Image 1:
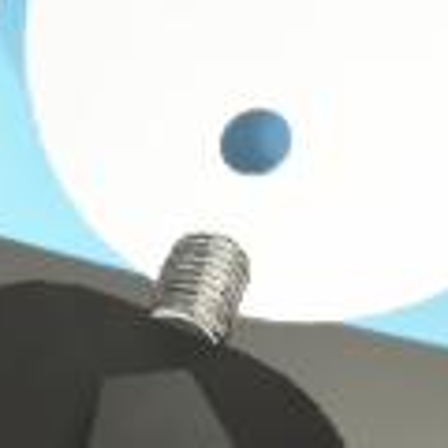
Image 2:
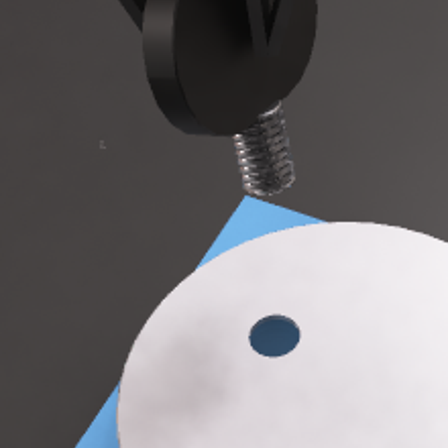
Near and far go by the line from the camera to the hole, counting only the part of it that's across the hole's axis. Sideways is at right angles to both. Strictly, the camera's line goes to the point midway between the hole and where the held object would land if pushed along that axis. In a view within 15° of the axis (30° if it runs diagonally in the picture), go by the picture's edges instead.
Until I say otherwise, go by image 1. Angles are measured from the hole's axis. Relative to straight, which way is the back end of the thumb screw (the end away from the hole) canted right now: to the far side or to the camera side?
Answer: Far side
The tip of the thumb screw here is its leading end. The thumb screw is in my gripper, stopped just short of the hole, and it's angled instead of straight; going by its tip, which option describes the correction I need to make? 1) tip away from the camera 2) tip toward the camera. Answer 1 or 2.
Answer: 1
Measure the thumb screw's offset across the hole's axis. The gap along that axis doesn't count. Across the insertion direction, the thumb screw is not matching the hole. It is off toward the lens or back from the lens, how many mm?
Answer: Toward the lens, 3.9 mm.
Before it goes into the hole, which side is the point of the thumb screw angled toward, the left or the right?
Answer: It's angled toward the right.
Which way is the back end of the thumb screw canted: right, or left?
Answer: It's canted left.
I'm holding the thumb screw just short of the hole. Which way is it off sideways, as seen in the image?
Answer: Left.
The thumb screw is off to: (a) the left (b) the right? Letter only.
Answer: a
